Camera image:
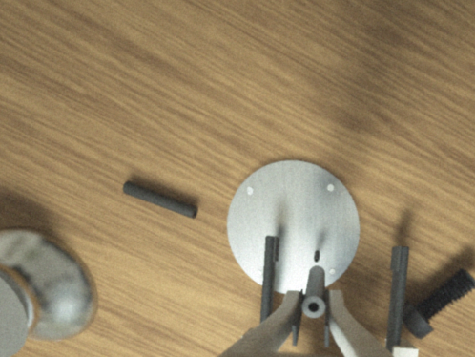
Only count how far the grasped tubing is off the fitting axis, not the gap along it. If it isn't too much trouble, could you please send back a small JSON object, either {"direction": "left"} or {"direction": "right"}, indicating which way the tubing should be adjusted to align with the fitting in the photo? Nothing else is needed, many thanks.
{"direction": "left"}

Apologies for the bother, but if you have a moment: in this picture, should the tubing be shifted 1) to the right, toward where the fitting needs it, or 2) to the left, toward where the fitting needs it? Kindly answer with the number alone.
2

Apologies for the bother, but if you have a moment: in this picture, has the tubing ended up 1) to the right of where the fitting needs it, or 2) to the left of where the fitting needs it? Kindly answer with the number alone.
1
